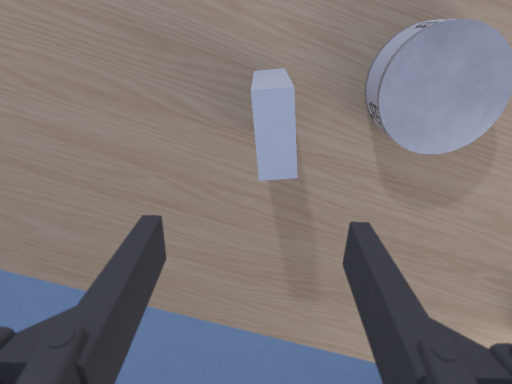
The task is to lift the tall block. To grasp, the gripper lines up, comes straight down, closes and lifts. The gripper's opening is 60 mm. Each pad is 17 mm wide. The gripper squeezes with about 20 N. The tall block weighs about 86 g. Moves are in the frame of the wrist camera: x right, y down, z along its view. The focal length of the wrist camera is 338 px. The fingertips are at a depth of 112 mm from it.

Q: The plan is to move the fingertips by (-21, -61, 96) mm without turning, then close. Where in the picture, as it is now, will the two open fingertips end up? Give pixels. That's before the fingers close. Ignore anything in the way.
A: (172, 118) and (270, 121)

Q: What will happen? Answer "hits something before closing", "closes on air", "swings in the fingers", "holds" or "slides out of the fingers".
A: hits something before closing
